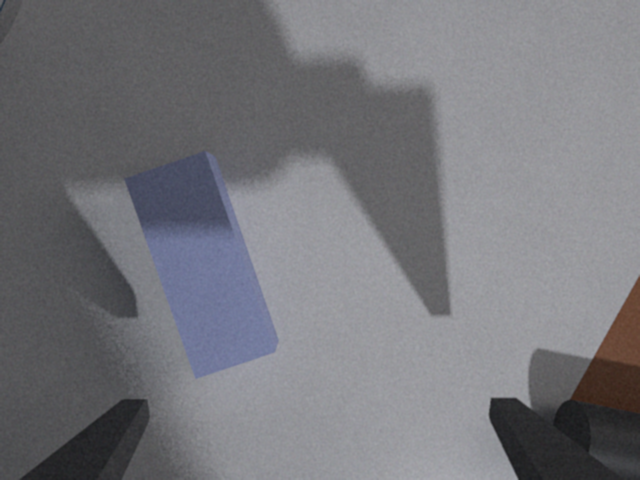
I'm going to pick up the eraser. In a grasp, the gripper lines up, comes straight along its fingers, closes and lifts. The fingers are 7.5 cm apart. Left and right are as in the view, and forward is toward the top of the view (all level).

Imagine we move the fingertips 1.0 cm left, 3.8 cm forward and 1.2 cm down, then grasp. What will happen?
It's held firmly, and lifts cleanly.

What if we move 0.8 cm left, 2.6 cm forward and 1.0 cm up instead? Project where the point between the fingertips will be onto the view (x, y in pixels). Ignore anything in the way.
(276, 296)
